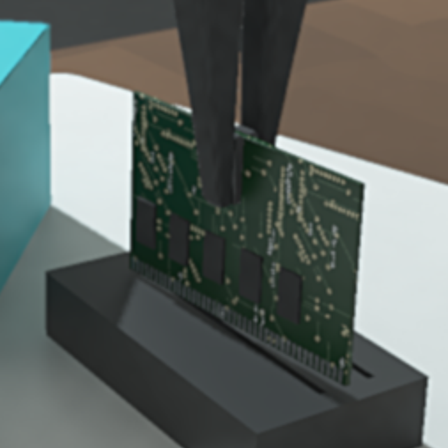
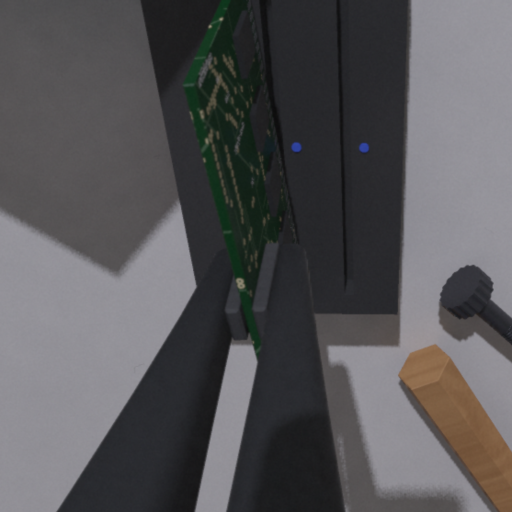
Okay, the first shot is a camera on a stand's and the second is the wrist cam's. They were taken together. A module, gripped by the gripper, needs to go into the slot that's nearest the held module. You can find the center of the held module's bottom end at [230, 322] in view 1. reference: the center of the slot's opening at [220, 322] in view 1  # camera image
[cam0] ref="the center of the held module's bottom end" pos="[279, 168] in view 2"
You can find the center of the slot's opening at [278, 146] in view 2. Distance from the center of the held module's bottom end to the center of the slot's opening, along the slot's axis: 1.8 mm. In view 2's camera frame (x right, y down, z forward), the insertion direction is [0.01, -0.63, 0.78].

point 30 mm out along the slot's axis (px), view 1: [224, 213]

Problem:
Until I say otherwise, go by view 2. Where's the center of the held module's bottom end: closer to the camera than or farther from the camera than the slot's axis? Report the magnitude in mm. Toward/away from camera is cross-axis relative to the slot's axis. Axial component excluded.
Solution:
farther, 4.1 mm

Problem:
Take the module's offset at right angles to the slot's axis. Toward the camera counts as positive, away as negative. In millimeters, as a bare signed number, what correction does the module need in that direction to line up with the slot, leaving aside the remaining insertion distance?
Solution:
4.1
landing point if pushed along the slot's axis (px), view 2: [280, 163]
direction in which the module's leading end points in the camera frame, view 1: [-0.04, 0.94, 0.35]

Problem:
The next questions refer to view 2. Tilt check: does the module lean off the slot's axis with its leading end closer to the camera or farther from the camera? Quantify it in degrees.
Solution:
farther, 1°

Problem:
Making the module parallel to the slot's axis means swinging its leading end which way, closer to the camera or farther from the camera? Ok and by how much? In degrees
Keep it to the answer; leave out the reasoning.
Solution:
closer, 1°
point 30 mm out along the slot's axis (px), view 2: [260, 228]
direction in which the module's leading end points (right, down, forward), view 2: [-0.01, -0.62, 0.79]
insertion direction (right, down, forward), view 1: [-0.03, 0.93, 0.37]

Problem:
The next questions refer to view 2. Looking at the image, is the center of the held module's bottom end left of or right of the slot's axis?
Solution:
right
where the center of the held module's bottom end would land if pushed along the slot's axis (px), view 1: [230, 329]

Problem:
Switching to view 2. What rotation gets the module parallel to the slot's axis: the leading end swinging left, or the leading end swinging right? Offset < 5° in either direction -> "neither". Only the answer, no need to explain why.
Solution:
neither

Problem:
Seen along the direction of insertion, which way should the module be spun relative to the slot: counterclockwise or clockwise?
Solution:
It should be spun clockwise.

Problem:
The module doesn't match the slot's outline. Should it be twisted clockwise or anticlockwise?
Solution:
clockwise
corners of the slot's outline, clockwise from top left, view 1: [133, 265], [140, 263], [323, 389], [315, 392]
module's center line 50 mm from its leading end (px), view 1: [239, 133]
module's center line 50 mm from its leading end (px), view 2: [251, 324]

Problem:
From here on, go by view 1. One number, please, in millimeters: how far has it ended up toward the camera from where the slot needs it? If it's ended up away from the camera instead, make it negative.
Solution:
+3.4 mm

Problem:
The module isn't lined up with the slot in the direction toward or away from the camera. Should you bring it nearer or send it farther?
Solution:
Farther
